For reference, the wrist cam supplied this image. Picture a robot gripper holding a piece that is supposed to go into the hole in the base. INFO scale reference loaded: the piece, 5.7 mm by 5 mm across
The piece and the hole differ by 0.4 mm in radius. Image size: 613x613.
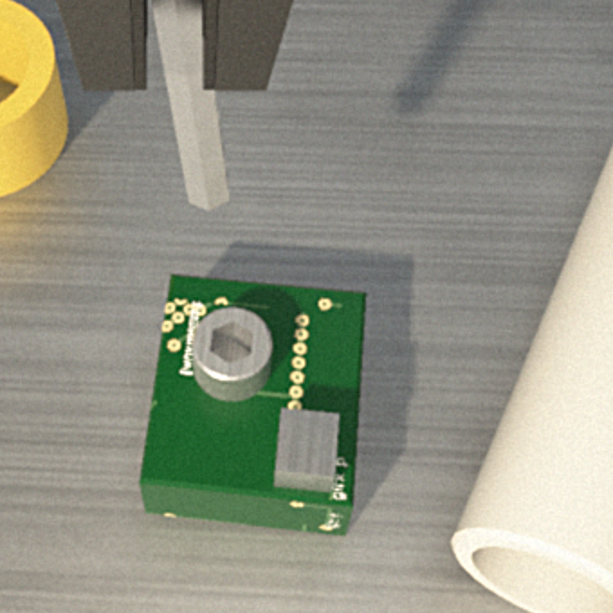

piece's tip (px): [209, 194]
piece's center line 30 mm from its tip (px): [180, 18]
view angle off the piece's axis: 38°
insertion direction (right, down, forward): [0.05, 0.49, 0.87]
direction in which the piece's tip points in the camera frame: [0.12, 0.56, 0.82]
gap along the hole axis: 26.6 mm
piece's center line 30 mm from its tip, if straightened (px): [202, 36]
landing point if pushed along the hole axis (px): [213, 293]
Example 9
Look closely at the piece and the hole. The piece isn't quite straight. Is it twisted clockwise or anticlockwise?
anticlockwise
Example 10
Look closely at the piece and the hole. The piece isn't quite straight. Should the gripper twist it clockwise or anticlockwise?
clockwise
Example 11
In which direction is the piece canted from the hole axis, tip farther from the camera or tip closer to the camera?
closer
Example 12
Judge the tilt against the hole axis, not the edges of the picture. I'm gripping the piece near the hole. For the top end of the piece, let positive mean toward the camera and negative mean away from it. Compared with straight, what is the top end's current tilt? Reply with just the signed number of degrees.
-5
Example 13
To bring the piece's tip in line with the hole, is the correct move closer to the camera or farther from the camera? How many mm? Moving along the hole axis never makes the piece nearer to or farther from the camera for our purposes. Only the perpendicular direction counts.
closer, 7.7 mm
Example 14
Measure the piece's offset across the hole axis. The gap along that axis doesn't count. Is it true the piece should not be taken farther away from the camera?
Yes
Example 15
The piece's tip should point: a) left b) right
a
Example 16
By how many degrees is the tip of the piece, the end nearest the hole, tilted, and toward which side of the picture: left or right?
4° to the right
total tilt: 7°
